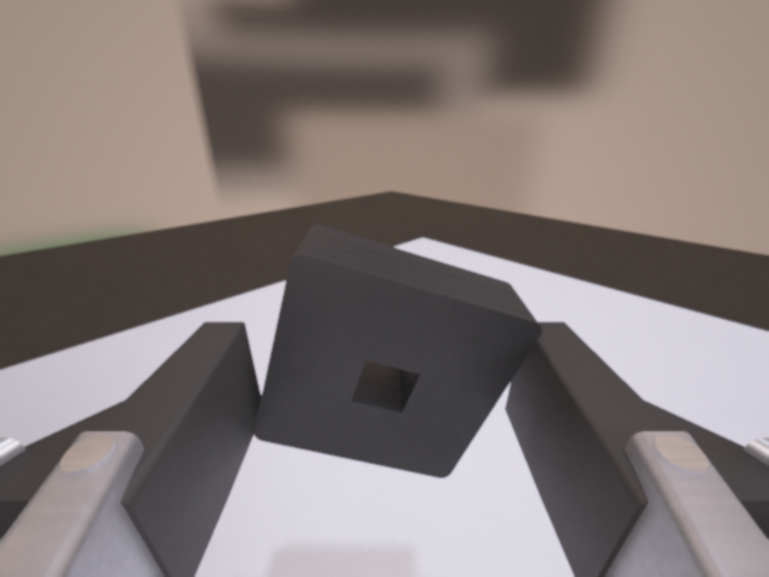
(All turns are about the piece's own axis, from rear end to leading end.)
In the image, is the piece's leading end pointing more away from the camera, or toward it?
Away
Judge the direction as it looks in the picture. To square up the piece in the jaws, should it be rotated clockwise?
No
